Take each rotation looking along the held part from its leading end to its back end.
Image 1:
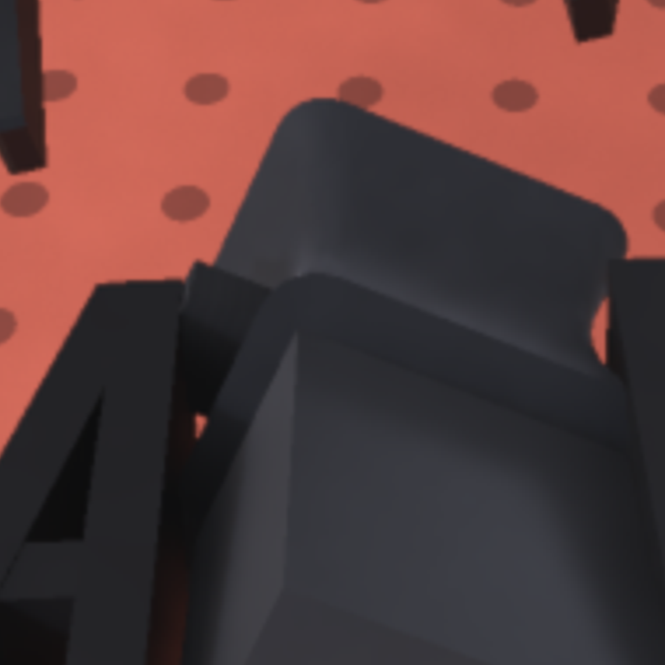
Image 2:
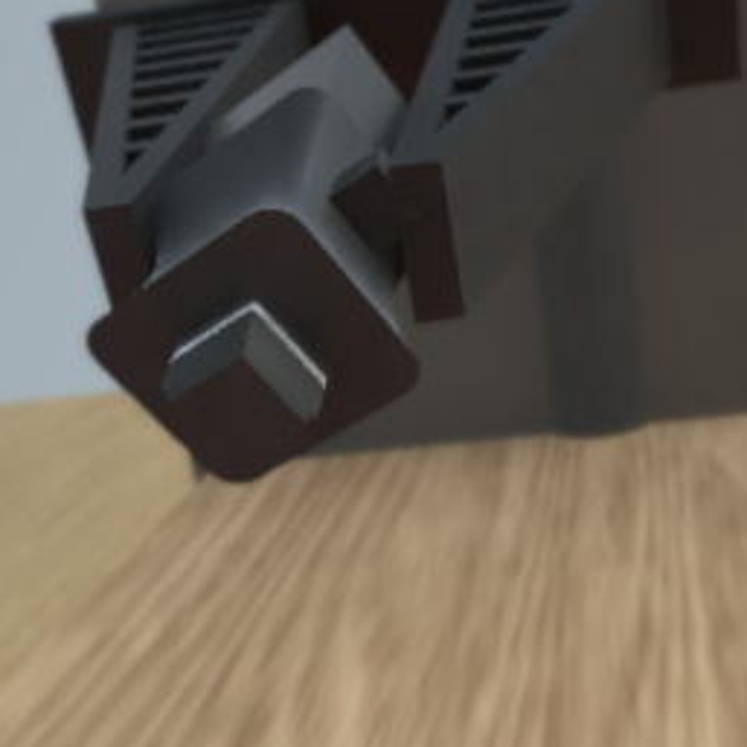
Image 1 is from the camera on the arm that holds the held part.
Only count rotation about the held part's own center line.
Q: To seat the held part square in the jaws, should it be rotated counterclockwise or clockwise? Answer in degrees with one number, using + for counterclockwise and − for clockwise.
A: -26.3
